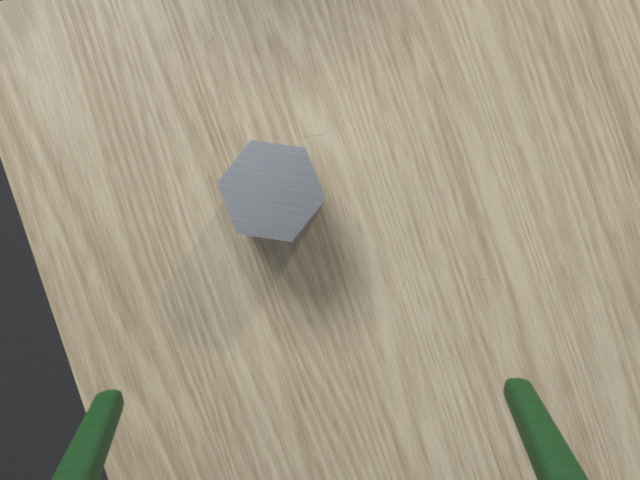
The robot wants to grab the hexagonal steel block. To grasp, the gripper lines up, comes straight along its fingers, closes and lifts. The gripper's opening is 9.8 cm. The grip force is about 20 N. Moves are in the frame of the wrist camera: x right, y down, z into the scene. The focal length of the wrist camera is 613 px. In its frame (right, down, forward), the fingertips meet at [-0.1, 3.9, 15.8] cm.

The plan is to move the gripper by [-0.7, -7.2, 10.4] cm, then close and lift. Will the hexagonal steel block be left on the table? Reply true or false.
false
